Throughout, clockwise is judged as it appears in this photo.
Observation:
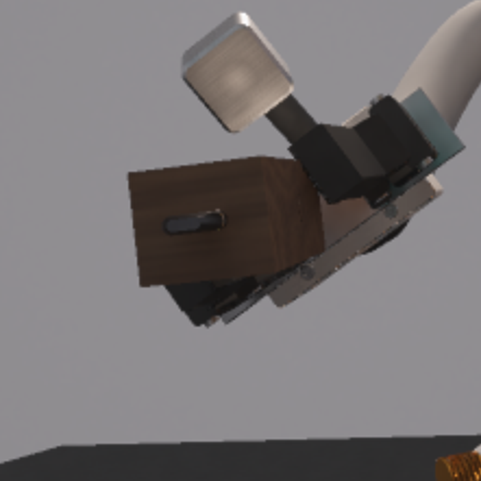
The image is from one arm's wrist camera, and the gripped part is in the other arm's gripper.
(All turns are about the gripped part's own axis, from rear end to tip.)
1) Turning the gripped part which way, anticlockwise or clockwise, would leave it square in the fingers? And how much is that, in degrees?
Anticlockwise, 29.7 degrees
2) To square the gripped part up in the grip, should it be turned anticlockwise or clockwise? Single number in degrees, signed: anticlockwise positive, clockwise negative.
29.7
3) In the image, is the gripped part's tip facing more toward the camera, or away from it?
Toward
